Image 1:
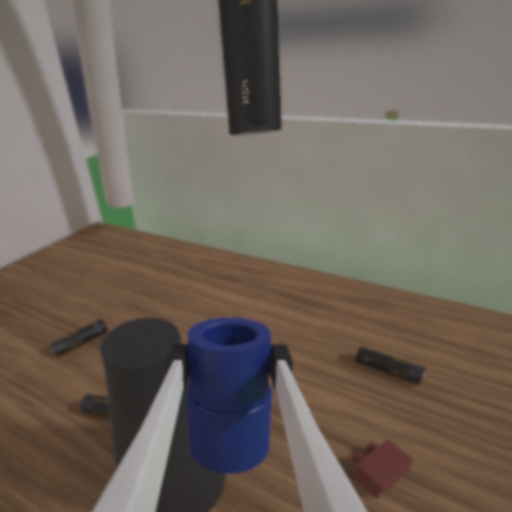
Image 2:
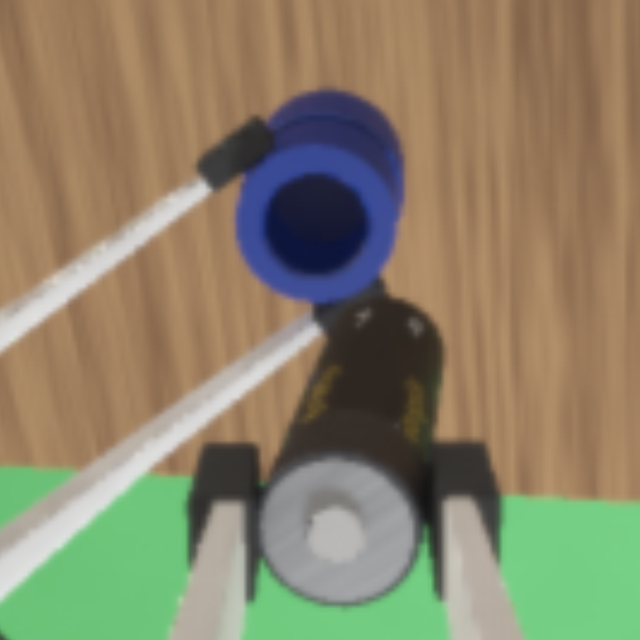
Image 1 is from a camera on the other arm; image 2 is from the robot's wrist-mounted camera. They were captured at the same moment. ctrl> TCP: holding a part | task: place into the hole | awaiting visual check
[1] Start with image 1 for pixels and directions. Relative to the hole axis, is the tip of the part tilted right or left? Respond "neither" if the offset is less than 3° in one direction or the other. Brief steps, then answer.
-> Tip at [255, 133]
30 mm back along its center line: [249, 26]
If it were straight, that would be at [258, 26]
The difference has a component of 8.9 px left
At about 3.17 px/mm, that's 8.9 / 3.17 = 2.8 mm
Its rear end leans asin(2.8 / 30) = 5° that way, so its tip points right
So: Right
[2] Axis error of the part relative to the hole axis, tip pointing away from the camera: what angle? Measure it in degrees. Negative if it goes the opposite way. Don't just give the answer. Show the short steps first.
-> Tip at [255, 133]
30 mm back along its center line: [249, 26]
If it were straight, that would be at [258, 26]
The difference has a component of 0.6 px toward the camera
At about 1.05 px/mm, that's 0.6 / 1.05 = 0.6 mm
Its rear end leans asin(0.6 / 30) = 1° that way, so its tip points away from the camera
So: 1
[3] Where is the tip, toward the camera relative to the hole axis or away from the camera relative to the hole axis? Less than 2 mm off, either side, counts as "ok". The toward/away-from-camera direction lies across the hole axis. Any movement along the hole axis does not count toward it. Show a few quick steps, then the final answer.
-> Image 1: tip at [255, 133], hole at [229, 332]
Image 2: tip at [384, 353], hole at [315, 225]
Let g be the gap along the axis, d the offset away from image 1's camera, and s the offset to the right in image 1
s ≈ 8.7 mm
In image 1 it looks 69.3 mm out along the axis: 0.91 g + 0.41 d - 0.01 s = 69.3
In image 2 it looks 16.7 mm out along the axis: 0.27 g - 0.7 d + 0.66 s = 16.7
Solving: g = 71.0 mm, d = 11.7 mm
So: Away
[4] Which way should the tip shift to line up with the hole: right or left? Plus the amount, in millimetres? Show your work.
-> Tip at [255, 133], hole at [229, 332]
Gap along the axis ≈ 70.7 mm
Pushed straight in, it lands at [250, 321]
Its miss has a component of 21.4 px right
Scale that way ≈ 2.46 px/mm
Offset = 21.4 / 2.46 = 8.7 mm
So: Left, 8.7 mm
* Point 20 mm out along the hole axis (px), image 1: [229, 283]
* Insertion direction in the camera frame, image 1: [0.00, 0.92, 0.39]
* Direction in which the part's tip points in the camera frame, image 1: [0.09, 0.91, 0.41]
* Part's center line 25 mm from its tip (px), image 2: [370, 407]
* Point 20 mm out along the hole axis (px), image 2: [309, 254]
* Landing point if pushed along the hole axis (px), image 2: [388, 228]
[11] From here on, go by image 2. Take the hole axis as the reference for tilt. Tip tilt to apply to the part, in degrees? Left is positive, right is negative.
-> +4°
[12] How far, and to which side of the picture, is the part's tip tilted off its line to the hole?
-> 4° to the right
